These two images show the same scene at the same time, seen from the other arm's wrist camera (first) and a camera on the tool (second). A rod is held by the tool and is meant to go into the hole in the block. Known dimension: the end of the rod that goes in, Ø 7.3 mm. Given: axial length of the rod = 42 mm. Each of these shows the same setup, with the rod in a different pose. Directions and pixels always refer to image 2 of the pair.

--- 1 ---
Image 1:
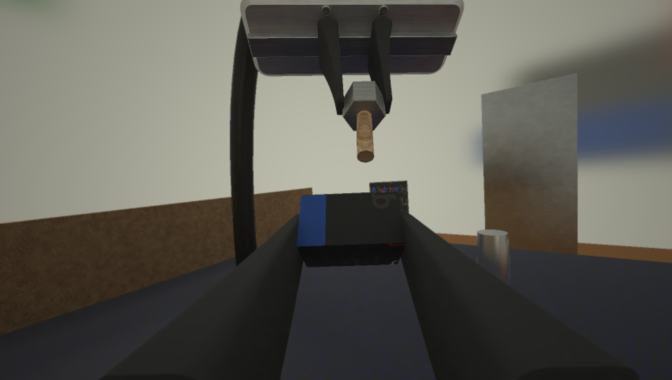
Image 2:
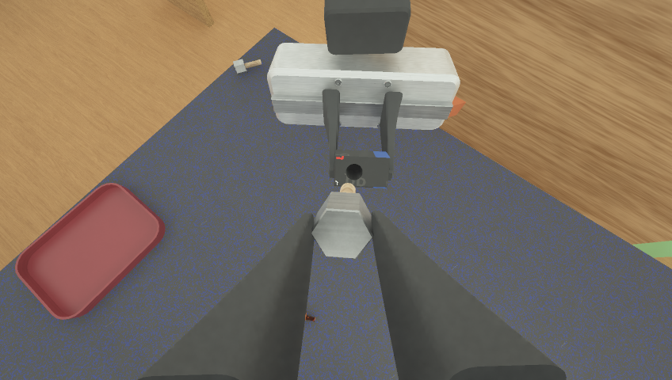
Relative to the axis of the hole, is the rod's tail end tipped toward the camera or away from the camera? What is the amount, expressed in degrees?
0 degrees

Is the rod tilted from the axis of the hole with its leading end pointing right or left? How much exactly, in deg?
Right, 3 degrees

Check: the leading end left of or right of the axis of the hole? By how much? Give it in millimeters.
Left, 4 mm

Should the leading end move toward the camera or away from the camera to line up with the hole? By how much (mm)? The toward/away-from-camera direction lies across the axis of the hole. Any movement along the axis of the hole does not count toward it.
Toward, 2 mm
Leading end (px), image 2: (347, 190)
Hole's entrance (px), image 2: (354, 172)

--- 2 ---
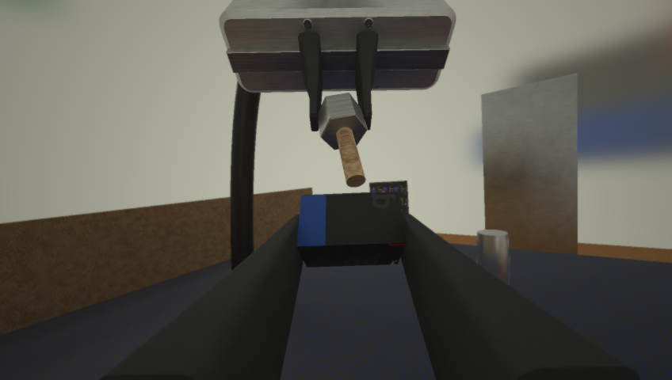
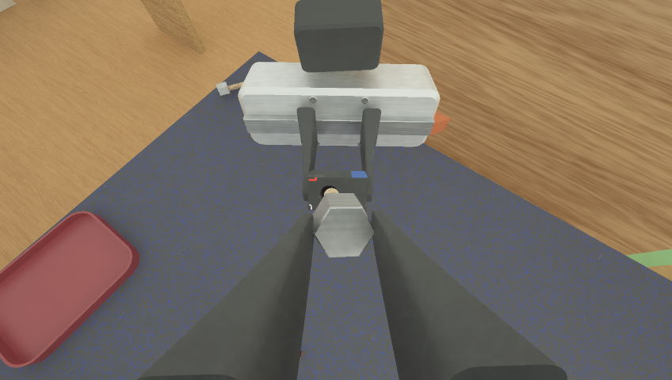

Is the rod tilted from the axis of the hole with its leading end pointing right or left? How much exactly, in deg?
Left, 8 degrees

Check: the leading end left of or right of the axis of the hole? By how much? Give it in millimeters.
Right, 1 mm

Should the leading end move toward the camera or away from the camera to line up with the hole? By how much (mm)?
Away, 2 mm
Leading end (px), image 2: (331, 195)
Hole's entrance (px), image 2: (329, 194)

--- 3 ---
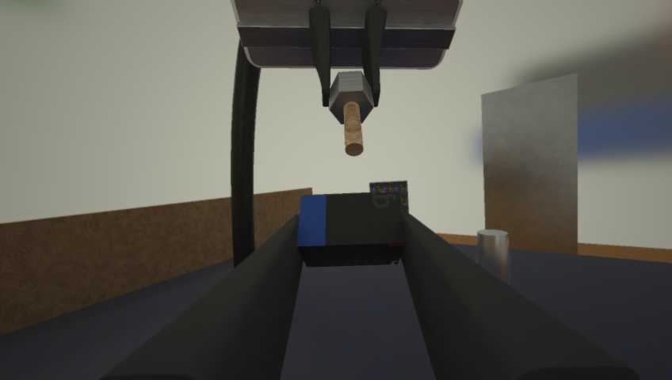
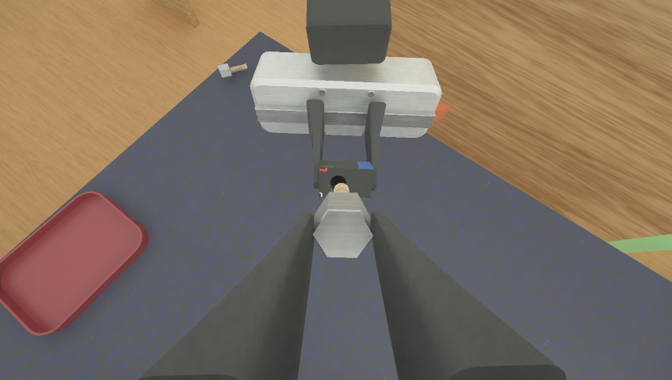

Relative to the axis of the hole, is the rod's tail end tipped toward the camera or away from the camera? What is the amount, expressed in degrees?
0 degrees

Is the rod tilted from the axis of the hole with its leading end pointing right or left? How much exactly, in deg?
0 degrees

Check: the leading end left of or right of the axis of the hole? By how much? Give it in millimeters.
Right, 2 mm

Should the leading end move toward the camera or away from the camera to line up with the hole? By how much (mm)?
Away, 4 mm
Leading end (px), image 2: (341, 190)
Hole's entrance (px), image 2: (338, 183)
